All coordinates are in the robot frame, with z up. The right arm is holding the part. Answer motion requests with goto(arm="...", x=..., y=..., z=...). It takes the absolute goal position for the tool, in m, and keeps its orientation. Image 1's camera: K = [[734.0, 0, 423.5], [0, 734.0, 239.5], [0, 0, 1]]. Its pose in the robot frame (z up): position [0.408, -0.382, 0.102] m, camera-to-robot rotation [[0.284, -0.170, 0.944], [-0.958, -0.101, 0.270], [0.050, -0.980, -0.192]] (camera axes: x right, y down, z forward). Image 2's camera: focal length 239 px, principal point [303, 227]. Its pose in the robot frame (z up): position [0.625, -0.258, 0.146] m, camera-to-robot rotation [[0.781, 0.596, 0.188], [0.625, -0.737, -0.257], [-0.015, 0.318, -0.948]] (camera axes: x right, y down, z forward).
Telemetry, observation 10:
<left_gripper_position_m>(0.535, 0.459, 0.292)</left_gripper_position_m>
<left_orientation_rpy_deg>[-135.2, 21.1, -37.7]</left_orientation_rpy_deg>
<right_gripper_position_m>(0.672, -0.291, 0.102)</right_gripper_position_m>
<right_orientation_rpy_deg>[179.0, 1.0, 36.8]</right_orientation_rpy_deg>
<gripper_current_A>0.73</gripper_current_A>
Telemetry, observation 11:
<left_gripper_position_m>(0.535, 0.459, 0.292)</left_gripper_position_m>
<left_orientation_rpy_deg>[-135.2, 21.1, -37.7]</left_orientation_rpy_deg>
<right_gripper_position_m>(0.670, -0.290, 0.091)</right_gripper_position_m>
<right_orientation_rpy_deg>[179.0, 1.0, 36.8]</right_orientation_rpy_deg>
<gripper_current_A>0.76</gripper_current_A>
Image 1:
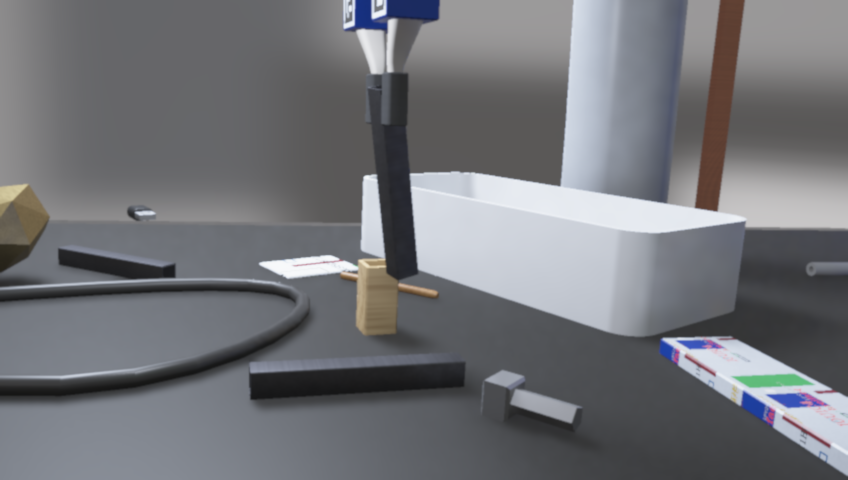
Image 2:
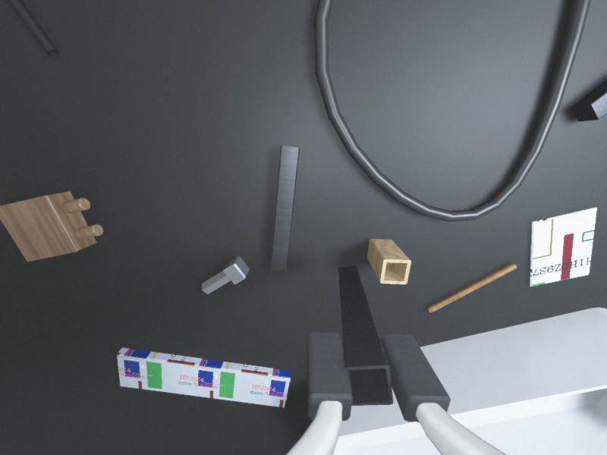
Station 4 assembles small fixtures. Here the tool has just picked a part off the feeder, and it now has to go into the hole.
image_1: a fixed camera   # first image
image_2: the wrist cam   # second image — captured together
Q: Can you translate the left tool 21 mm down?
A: goto(arm="left", x=0.535, y=0.459, z=0.271)
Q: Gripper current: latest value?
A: 0.76 A
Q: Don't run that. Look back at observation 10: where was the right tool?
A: (0.672, -0.291, 0.102)
